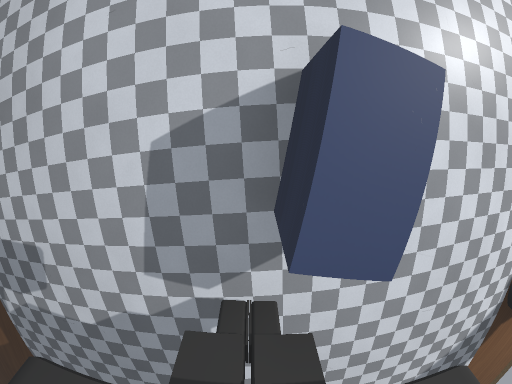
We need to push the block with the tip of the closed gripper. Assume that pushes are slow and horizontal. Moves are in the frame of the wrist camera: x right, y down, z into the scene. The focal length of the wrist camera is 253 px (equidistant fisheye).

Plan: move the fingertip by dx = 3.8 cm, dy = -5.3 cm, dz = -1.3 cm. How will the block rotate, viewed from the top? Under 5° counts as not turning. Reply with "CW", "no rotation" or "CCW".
CCW
